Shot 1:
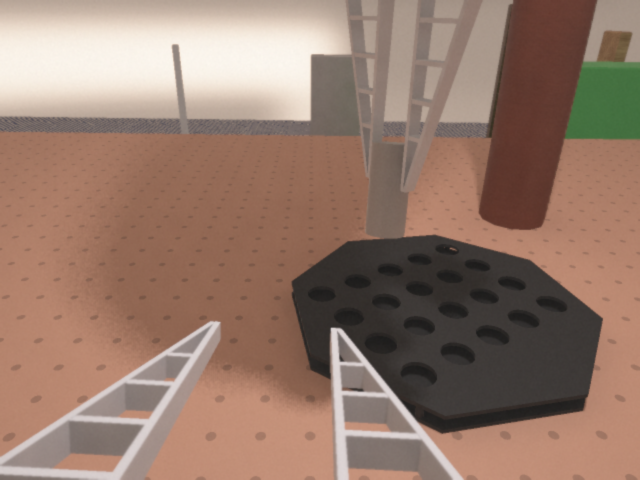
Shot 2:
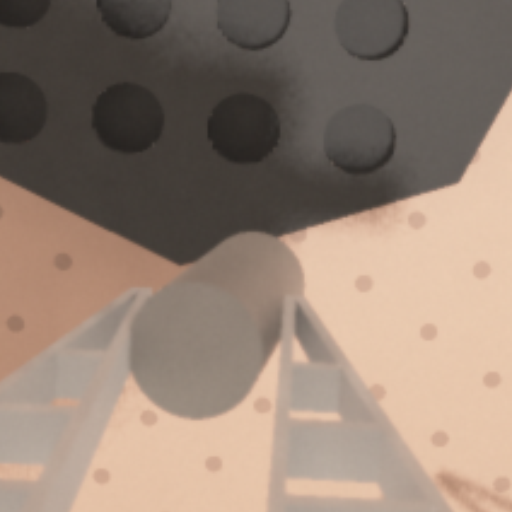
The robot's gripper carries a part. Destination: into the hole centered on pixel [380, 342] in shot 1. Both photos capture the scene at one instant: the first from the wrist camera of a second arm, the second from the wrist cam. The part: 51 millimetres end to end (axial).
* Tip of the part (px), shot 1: (384, 233)
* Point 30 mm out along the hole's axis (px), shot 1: (384, 306)
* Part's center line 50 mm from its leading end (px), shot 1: (392, 144)
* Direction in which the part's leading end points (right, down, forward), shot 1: [-0.05, 0.96, 0.26]
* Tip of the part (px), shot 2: (253, 283)
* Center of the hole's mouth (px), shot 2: (243, 129)
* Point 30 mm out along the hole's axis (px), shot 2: (235, 150)
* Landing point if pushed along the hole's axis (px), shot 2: (272, 178)
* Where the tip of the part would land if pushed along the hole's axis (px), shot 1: (373, 359)
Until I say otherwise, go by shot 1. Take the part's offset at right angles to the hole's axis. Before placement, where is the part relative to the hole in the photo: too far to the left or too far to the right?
It's too far to the left.
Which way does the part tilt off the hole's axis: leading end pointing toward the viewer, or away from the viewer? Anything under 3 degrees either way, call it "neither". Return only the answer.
Toward
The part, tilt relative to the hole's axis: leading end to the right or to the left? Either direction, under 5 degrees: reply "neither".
neither
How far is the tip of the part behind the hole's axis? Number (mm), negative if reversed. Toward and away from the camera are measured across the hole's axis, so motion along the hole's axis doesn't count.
-17.7
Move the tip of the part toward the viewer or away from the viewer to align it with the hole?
Away
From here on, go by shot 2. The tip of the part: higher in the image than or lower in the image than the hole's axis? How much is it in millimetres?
Lower, 15.8 mm
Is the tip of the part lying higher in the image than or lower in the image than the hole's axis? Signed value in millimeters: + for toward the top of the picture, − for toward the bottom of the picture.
-15.8
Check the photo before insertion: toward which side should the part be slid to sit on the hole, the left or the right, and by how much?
The left, 9.0 mm
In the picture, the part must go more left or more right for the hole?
More left
